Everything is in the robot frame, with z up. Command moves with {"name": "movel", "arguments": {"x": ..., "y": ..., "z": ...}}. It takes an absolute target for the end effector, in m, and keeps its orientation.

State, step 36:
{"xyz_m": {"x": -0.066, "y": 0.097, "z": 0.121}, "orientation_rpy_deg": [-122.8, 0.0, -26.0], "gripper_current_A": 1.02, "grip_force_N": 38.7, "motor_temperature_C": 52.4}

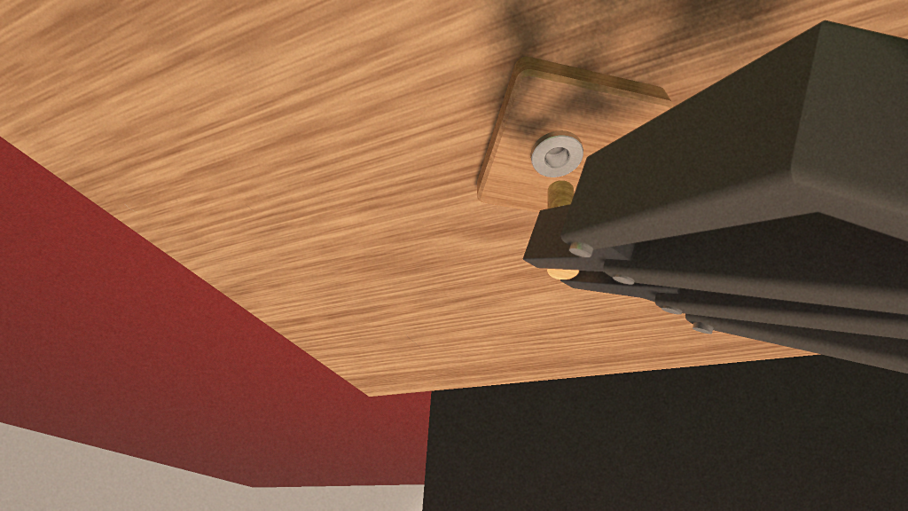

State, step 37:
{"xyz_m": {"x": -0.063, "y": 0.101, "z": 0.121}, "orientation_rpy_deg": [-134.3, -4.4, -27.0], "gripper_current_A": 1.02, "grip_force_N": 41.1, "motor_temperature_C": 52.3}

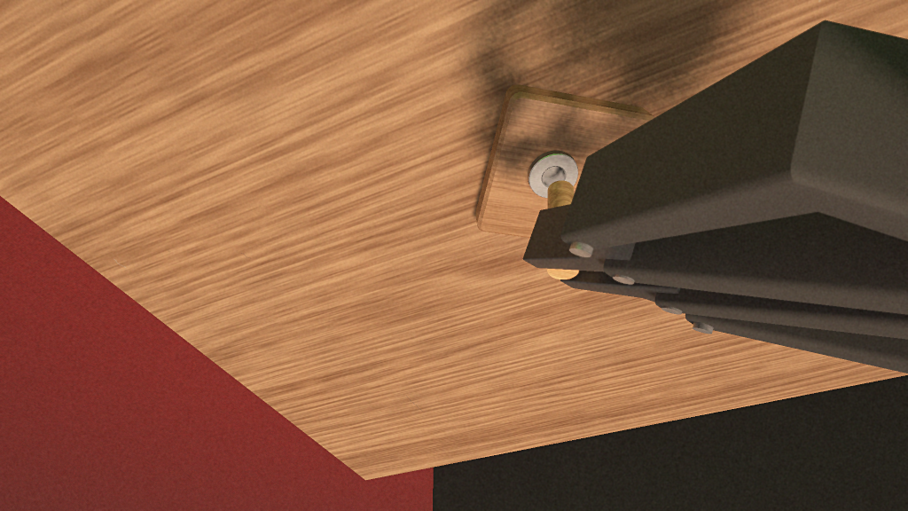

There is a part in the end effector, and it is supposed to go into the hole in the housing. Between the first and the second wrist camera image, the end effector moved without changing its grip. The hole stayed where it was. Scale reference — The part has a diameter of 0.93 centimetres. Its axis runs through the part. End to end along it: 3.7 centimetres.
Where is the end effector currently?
{"x": -0.063, "y": 0.101, "z": 0.121}
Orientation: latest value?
[-134.3, -4.4, -27.0]
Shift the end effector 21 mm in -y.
{"name": "movel", "arguments": {"x": -0.063, "y": 0.080, "z": 0.121}}
